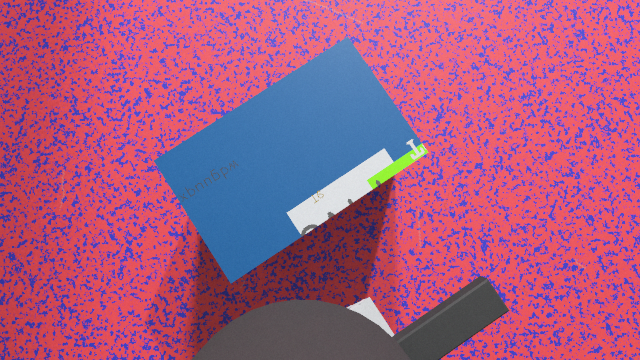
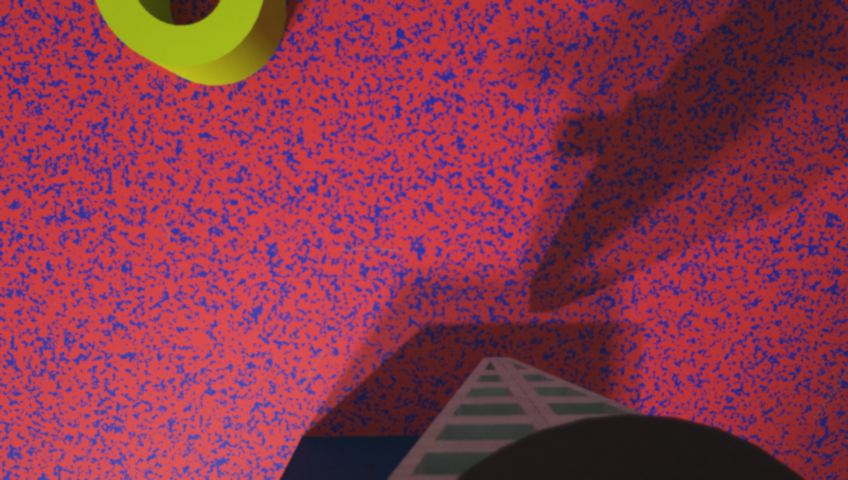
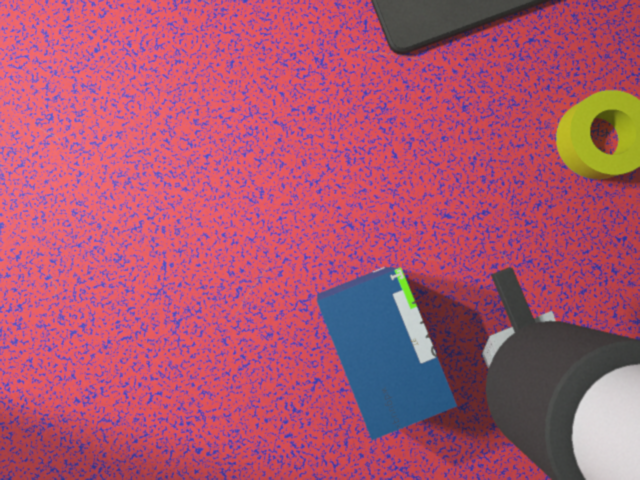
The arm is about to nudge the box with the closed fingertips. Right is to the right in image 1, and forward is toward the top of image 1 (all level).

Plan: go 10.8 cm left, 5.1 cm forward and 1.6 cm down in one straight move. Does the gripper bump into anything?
Yes
